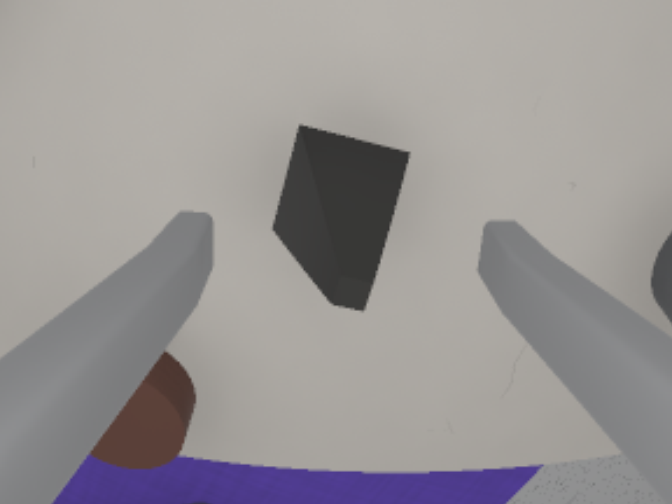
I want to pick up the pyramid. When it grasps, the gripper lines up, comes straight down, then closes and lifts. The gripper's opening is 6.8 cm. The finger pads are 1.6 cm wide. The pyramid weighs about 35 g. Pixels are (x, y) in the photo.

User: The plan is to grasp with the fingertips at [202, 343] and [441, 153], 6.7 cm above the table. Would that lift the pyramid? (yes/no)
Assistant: no
